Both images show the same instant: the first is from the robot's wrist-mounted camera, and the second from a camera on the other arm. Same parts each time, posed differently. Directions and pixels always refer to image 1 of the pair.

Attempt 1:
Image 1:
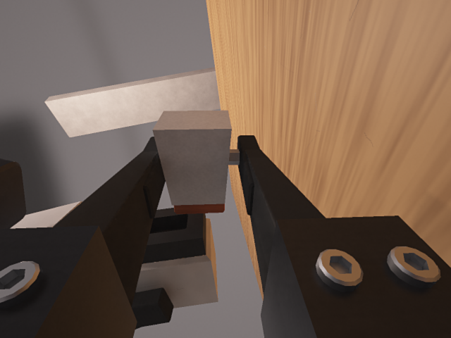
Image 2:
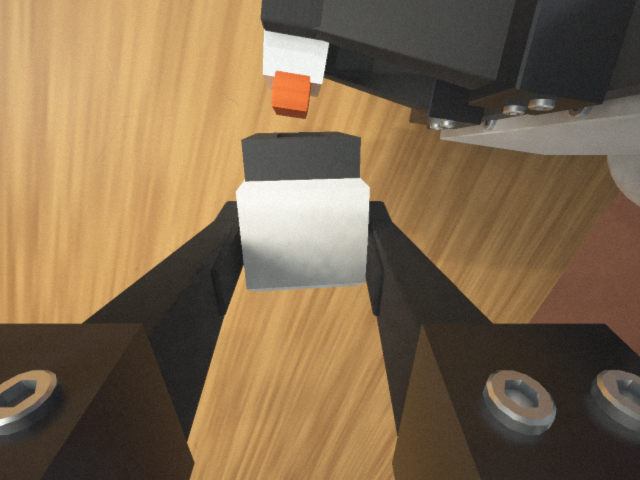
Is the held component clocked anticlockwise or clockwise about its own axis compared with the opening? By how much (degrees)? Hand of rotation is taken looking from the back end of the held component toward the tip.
2° clockwise

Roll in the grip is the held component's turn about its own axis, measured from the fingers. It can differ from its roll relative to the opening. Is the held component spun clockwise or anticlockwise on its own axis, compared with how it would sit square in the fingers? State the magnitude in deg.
0°

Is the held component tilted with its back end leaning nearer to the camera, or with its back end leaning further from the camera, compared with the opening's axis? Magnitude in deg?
10° nearer

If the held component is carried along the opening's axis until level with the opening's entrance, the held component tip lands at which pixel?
(202, 216)

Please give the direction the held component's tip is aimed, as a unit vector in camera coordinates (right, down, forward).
[-0.01, 0.85, 0.52]

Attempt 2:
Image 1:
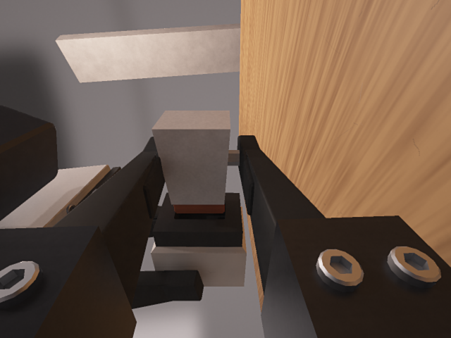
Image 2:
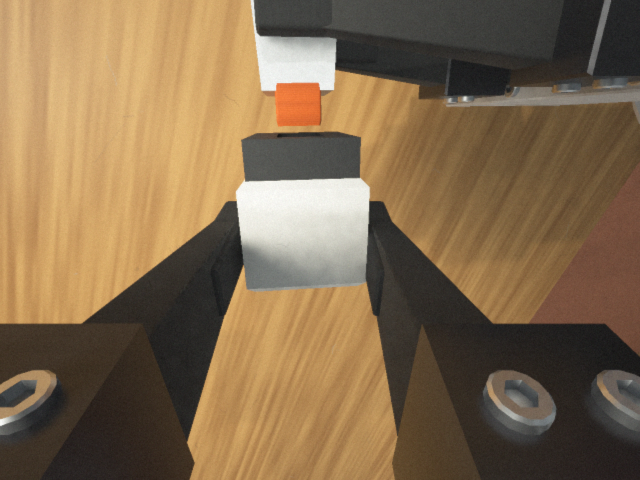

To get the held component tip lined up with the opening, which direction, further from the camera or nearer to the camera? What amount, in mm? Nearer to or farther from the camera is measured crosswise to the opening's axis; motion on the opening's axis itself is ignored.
0.1 mm nearer

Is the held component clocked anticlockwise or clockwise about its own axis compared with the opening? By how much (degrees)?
0°

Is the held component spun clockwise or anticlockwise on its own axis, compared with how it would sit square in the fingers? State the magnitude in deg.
3° clockwise

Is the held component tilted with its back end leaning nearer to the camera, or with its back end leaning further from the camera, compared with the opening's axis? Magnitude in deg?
0°

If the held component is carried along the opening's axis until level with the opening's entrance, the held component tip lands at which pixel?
(201, 209)

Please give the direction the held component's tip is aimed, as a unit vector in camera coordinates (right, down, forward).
[0.00, 0.85, 0.52]

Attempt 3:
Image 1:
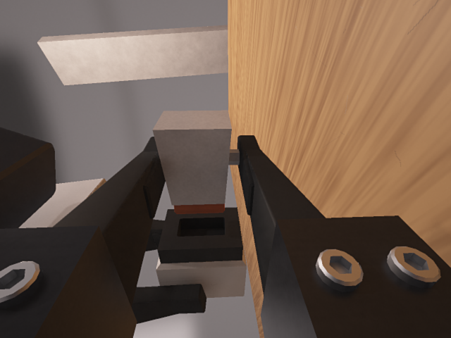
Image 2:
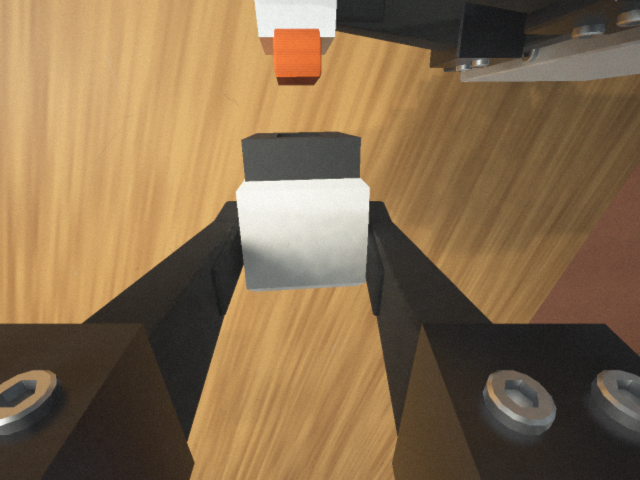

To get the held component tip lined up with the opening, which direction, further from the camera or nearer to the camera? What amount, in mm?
0.0 mm

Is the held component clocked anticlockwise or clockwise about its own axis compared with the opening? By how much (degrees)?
0°

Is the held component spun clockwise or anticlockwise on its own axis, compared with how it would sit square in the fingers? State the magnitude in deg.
0°

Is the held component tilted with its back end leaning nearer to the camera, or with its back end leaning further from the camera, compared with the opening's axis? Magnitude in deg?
0°

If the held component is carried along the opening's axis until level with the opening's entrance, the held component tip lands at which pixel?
(201, 226)

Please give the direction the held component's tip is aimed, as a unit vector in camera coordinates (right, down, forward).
[-0.01, 0.85, 0.52]
